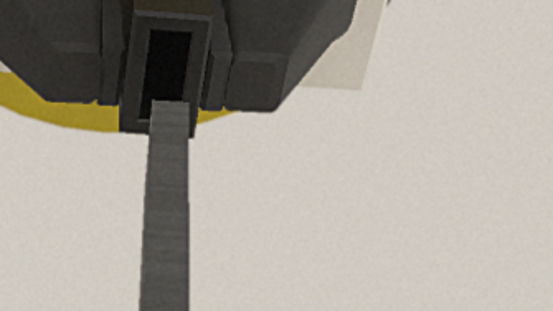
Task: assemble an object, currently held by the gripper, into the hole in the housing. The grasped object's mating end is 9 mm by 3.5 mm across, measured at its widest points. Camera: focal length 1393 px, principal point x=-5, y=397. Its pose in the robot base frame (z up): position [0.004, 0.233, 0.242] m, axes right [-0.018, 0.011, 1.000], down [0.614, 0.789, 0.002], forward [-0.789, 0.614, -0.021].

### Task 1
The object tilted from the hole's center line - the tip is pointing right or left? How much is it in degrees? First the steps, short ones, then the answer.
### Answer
Tip at x=166, y=142
20 mm back along its center line: x=163, y=250
If it were straight, that would be at x=172, y=253
The difference has a component of 8.7 px left
At about 11.89 px/mm, that's 8.7 / 11.89 = 0.7 mm
Its back end leans asin(0.7 / 20) = 2° that way, so its tip points right
Answer: 2° right

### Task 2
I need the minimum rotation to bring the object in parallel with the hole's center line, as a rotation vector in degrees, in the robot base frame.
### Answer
[0, -2, 1]

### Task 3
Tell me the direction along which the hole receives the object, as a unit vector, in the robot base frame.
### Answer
[-1.00, 0.00, 0.05]

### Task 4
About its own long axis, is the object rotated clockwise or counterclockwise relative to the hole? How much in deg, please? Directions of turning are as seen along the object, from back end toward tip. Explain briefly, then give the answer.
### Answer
Across its tip, its midline runs from x=153, y=141 to x=179, y=143
Matched to the hole, that would run from x=153, y=141 to x=179, y=144
So it's rolled about 2° counterclockwise
Answer: 2° counterclockwise

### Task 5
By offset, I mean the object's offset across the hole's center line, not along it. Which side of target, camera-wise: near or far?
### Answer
Far.

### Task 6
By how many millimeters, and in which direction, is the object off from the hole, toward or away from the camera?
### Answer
1.6 mm away from the camera

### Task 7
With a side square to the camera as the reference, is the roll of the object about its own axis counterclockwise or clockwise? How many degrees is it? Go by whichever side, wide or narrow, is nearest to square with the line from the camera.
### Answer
4° clockwise

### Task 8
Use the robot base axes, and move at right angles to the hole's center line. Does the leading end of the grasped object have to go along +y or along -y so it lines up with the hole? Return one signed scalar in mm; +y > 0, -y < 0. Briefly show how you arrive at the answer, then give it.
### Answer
Move right ≈ 0.2 mm, along [0.05, -0.12, 0.99]
Move to the far side ≈ -1.6 mm, along [0.01, 0.99, 0.12]
y: 0.2 × -0.12 + -1.6 × 0.99 = -1.6 mm
Answer: -1.6

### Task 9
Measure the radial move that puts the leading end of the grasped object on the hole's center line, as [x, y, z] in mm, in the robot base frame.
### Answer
[0.0, -1.6, 0.0]

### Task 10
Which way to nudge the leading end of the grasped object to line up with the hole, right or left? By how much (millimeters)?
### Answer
0.2 mm right
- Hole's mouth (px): x=164, y=77
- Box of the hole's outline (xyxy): [138, 30, 192, 123]
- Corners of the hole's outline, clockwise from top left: x=150, y=30, x=192, y=34, x=178, y=123, x=138, y=119
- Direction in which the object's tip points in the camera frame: [0.11, -0.60, 0.79]
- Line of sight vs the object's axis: 27°
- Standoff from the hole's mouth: 10.9 mm
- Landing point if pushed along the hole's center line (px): x=163, y=92
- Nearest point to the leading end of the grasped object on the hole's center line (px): x=167, y=127
